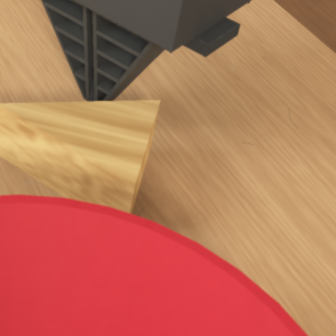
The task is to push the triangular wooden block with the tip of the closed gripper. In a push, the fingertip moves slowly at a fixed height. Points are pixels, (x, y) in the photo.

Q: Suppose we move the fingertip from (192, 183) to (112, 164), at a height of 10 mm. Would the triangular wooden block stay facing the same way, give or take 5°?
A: Yes.
